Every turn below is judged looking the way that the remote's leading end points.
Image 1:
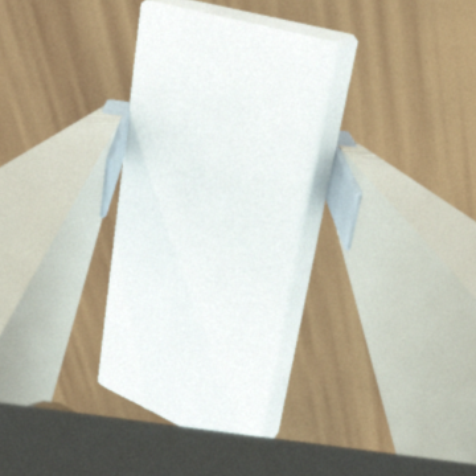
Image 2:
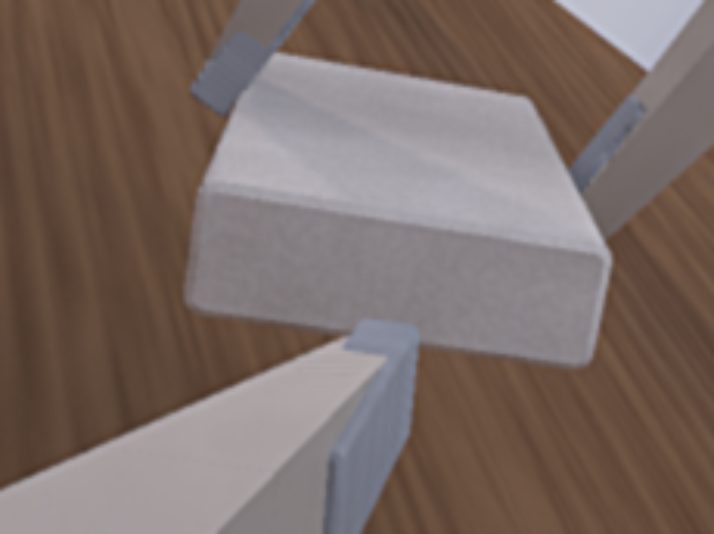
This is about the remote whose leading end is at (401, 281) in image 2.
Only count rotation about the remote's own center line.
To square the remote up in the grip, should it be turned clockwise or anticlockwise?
Anticlockwise
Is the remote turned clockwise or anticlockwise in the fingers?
Clockwise
